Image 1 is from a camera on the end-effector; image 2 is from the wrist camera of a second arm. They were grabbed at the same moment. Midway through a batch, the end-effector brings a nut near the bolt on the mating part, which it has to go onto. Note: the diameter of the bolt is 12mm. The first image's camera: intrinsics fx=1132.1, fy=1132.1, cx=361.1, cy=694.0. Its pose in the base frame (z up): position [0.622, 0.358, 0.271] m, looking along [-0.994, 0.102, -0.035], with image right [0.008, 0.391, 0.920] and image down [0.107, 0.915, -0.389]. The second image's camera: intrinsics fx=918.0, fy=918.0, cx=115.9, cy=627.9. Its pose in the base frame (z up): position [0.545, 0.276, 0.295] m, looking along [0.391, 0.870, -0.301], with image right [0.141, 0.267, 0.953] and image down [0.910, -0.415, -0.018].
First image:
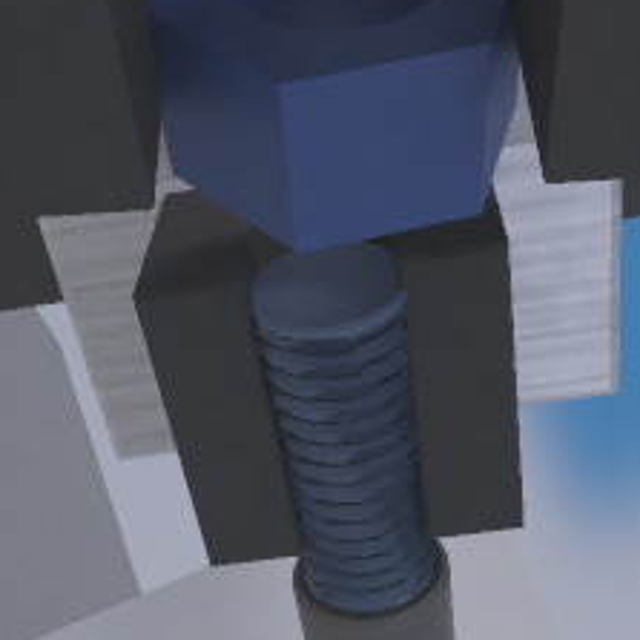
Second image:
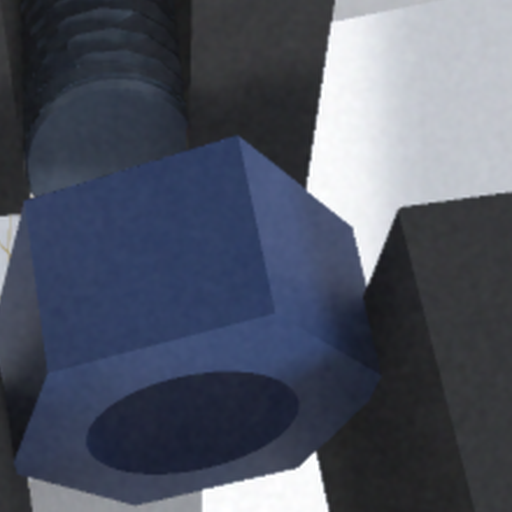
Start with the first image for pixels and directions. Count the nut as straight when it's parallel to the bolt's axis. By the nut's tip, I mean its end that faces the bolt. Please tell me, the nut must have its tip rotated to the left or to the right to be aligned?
To the right.
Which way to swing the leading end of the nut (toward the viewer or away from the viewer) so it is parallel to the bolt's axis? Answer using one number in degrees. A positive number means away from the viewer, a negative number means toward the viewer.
-9
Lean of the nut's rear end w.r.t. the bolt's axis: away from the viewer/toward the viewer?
Toward
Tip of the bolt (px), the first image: [328, 282]
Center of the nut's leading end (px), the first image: [347, 142]
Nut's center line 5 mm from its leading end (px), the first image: [342, 63]
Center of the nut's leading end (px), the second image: [164, 274]
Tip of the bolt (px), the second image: [113, 167]
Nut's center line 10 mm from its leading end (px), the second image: [191, 425]
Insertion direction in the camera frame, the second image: [-0.07, -0.92, 0.39]
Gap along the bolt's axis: 9.2 mm
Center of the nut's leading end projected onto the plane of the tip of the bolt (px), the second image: [150, 163]
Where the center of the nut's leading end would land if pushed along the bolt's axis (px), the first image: [363, 277]
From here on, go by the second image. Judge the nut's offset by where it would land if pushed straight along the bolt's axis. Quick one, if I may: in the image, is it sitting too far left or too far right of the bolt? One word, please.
right
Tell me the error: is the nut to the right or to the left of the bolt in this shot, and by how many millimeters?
To the right, 2.4 millimeters
